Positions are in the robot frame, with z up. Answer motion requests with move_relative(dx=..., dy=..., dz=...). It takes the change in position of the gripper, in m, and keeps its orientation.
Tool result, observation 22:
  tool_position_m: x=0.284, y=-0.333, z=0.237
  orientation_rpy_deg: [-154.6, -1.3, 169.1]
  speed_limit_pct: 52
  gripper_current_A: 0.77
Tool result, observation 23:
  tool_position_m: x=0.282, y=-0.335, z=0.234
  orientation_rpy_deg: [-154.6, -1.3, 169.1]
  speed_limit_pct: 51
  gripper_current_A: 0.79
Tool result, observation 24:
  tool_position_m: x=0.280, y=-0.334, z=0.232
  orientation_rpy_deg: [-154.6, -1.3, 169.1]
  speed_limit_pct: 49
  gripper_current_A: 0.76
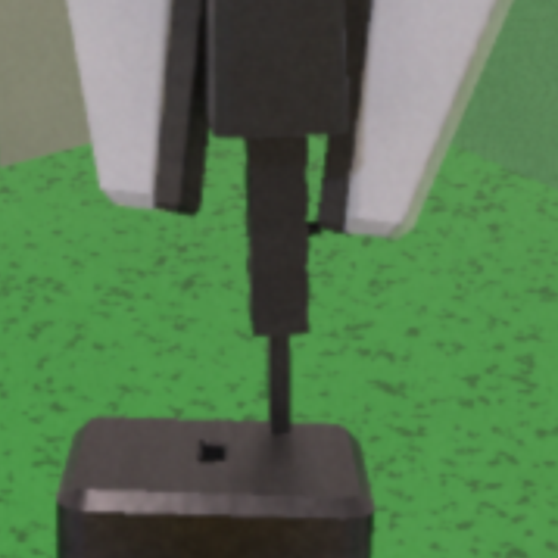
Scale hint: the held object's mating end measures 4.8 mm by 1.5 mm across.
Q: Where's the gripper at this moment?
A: x=0.280, y=-0.334, z=0.232

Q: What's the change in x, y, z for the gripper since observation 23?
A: x=-0.002, y=0.001, z=-0.002
